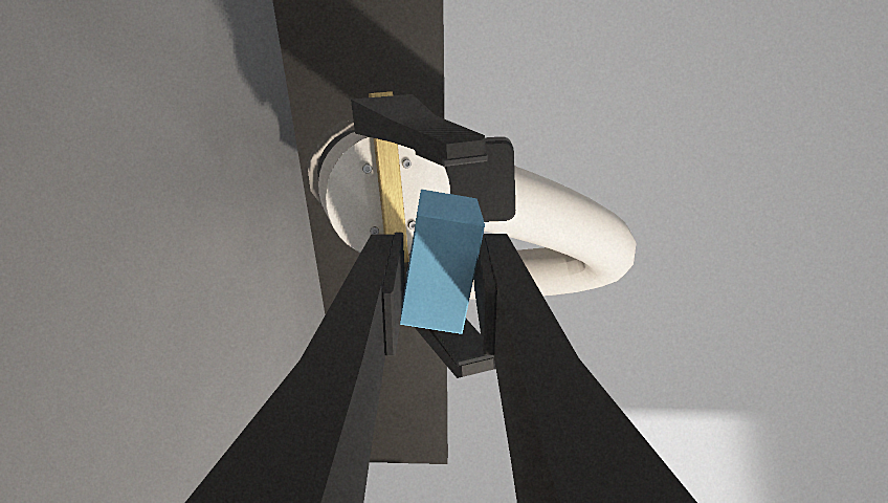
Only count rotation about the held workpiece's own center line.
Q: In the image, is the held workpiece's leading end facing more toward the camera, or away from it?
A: Away

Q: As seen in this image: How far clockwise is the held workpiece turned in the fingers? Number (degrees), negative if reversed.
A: +10

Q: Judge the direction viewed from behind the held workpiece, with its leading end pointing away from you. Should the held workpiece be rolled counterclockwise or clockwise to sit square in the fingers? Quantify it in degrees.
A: Counterclockwise, 10°

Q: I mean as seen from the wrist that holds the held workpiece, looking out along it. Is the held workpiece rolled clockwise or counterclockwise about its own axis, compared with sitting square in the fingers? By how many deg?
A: Clockwise, 10°

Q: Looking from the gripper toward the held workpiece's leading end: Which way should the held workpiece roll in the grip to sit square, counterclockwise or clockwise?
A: Counterclockwise
